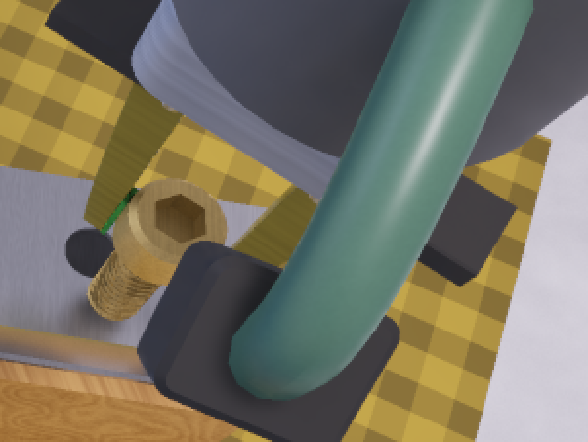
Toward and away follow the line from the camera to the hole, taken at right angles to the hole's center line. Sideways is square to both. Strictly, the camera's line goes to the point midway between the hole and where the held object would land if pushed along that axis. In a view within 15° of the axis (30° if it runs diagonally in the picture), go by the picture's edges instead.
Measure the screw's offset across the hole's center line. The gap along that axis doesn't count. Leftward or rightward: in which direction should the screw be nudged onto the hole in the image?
Leftward
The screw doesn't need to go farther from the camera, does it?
Yes, it does.
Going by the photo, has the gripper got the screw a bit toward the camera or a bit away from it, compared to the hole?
A bit toward the camera, 12.4 mm.
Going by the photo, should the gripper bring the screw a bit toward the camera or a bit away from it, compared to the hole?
A bit away from the camera, 12.4 mm.
